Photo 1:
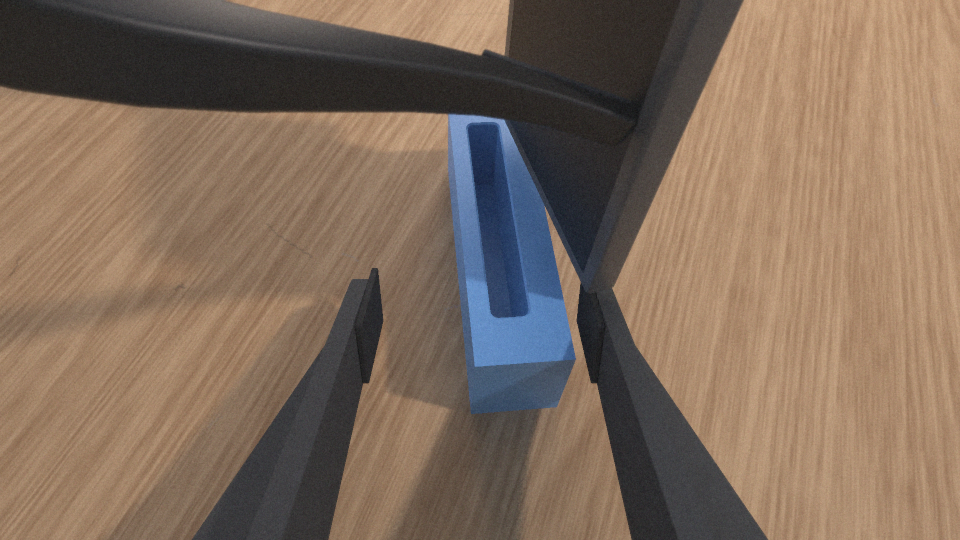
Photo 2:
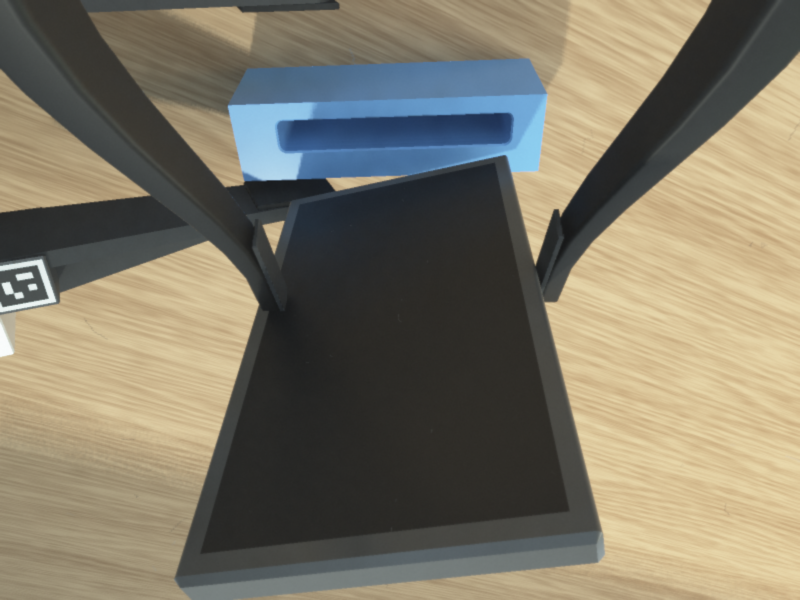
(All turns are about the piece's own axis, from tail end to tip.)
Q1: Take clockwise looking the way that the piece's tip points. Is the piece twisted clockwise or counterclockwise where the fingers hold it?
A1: counterclockwise
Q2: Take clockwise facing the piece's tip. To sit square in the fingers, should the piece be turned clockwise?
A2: no
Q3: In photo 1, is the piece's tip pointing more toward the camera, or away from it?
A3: away
